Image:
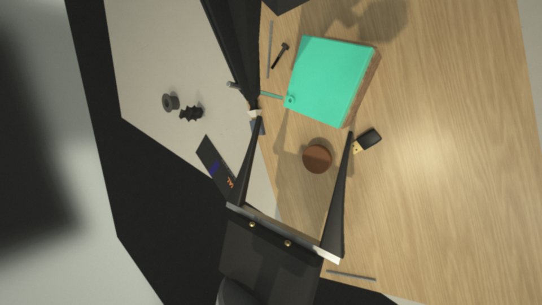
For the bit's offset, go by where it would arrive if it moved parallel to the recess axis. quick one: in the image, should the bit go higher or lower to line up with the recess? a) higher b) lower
b
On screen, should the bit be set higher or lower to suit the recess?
lower
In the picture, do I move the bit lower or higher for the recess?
Move it lower in the picture.
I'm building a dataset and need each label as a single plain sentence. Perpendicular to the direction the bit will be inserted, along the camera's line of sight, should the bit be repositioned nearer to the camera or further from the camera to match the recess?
It should be repositioned nearer to the camera.
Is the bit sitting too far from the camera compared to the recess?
Yes
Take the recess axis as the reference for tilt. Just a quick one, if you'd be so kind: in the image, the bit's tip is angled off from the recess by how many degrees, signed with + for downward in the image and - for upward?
+7°
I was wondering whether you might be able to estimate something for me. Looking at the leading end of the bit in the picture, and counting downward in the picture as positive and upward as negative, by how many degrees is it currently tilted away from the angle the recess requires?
+7°
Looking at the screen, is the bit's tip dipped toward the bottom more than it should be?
Yes
